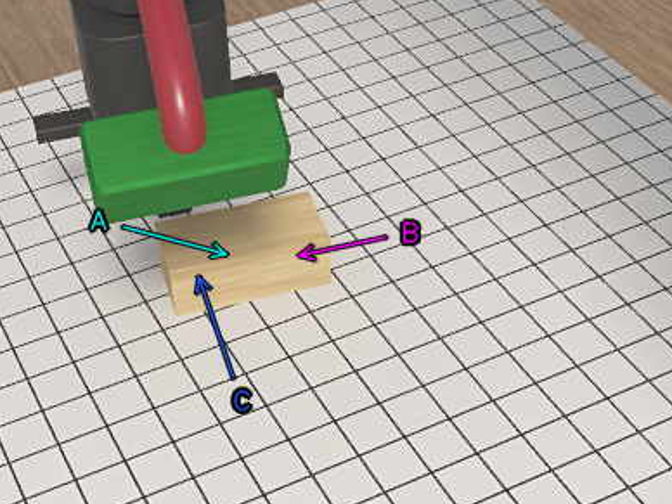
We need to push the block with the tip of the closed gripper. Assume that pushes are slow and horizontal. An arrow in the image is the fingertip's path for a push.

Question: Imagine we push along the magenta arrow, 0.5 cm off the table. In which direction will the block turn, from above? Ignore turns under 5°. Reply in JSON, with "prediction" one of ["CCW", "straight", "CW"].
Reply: {"prediction": "straight"}
